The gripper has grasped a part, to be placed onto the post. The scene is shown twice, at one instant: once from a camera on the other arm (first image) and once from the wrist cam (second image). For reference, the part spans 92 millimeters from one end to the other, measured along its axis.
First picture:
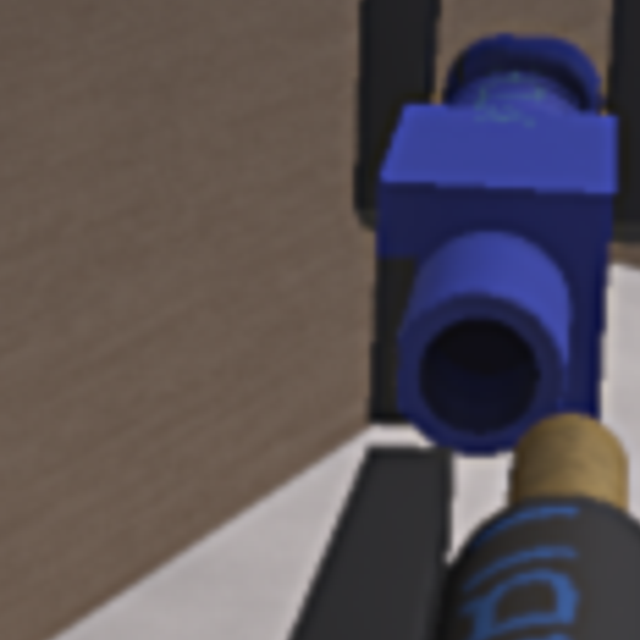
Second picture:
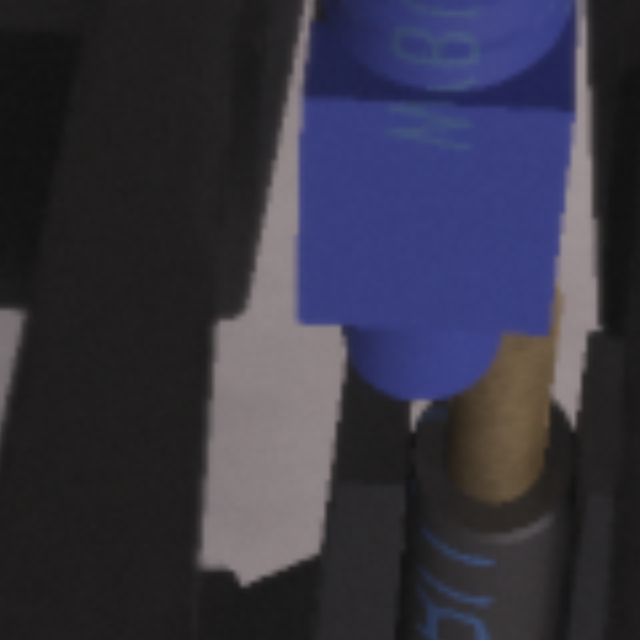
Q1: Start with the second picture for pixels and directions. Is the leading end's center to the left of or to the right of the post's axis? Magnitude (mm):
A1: left, 7 mm
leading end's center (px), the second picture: (422, 326)
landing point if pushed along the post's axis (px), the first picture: (475, 397)
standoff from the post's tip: 5 mm
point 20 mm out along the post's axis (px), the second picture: (525, 156)
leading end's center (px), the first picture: (478, 375)
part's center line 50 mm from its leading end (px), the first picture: (508, 198)
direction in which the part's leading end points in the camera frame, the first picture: [0.01, 0.11, -0.99]
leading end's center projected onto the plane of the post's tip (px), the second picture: (420, 358)
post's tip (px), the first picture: (569, 472)
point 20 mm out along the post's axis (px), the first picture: (574, 381)
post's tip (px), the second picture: (510, 302)
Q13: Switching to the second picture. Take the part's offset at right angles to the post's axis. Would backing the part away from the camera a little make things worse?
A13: No
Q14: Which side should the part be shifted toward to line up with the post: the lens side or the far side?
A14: the far side
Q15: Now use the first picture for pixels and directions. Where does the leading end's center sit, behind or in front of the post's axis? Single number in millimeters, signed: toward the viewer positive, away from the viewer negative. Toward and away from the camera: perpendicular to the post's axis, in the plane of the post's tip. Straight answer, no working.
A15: 5
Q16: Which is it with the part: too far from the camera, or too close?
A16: Too close to the camera, 5 mm.
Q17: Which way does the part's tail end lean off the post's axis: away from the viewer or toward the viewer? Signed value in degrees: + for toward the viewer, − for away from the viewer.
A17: 0
